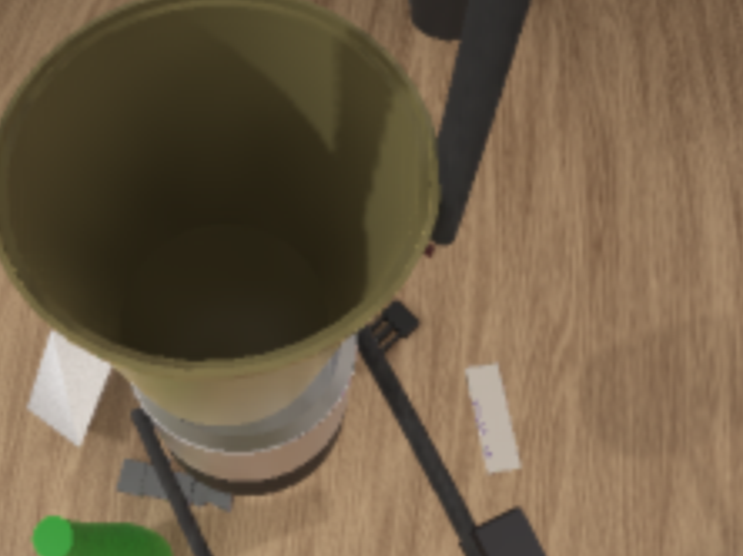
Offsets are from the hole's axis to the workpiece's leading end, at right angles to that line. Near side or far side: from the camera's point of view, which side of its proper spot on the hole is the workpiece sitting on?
Near side
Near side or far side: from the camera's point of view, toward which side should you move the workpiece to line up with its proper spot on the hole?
Far side
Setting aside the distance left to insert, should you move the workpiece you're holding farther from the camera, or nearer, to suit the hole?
Farther
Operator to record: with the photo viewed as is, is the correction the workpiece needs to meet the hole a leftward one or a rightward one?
Rightward
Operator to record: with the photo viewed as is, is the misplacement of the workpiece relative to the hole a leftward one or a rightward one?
Leftward
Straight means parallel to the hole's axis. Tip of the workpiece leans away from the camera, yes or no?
Yes
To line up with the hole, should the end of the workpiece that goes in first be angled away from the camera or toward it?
toward
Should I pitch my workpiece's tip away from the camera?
No.
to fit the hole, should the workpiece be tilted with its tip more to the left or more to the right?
right
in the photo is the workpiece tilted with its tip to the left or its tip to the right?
left
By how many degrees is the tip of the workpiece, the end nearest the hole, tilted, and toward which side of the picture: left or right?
2° to the left
